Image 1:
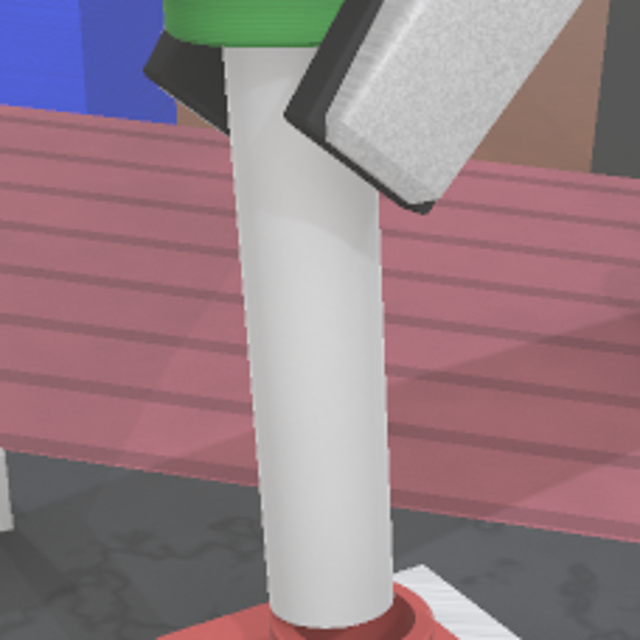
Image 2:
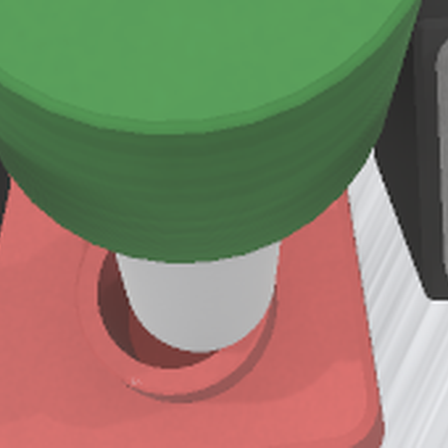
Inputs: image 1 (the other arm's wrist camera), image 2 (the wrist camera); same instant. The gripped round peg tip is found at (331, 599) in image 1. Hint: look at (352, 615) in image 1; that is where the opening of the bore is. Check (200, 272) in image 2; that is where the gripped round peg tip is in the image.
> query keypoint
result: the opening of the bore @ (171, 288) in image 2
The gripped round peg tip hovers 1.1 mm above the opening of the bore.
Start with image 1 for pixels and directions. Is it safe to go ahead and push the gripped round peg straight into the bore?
No. Tilt the gripped round peg's rear end 4 deg right and 5 deg toward the camera, pivoting on its tip. Move the gripped round peg 2.7 mm right and 2.2 mm toward the camera. Then guide it straight in.
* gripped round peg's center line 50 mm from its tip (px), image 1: (307, 209)
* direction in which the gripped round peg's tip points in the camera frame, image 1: [0.02, 0.85, 0.53]
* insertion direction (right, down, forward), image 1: [-0.06, 0.80, 0.60]
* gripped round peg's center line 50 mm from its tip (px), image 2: (190, 136)
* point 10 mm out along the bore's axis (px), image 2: (157, 271)
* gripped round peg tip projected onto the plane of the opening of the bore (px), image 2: (201, 274)
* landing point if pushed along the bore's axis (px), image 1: (331, 606)
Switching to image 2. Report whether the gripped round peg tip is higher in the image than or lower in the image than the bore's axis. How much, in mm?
higher, 1.4 mm
